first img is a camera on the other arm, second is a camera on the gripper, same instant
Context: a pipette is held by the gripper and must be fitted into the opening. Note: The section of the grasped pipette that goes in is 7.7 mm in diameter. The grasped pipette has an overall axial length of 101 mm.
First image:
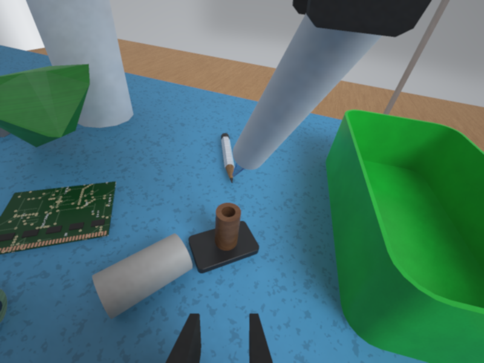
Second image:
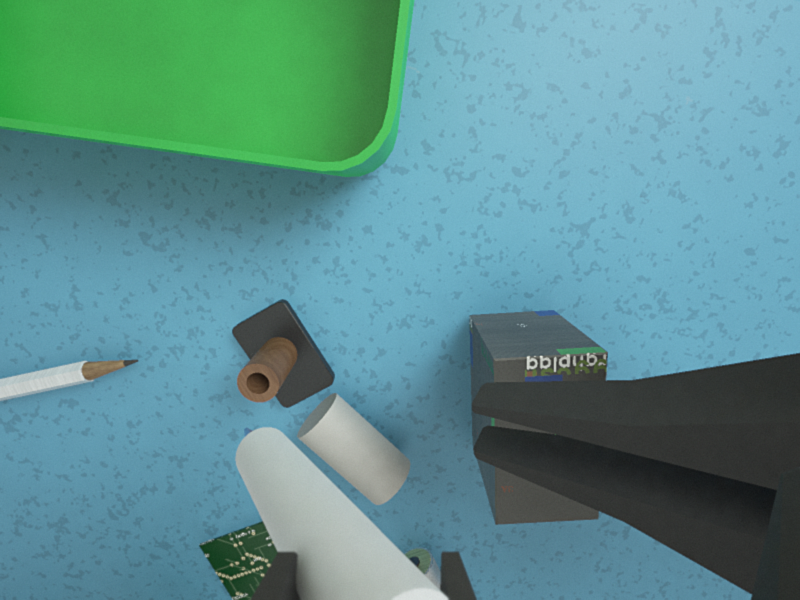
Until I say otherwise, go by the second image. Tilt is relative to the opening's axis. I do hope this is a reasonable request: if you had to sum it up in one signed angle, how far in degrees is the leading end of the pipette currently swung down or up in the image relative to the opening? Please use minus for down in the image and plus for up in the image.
-14°
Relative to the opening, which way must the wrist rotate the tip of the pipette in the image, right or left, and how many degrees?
Right, 29 degrees
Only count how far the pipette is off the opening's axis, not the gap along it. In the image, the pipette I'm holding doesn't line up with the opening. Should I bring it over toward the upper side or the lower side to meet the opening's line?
lower
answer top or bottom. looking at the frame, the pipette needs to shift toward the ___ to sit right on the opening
bottom
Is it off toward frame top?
Yes
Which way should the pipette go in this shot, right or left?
It should go left.
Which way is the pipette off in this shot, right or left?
It's off to the right.
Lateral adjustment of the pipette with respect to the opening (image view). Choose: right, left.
Left
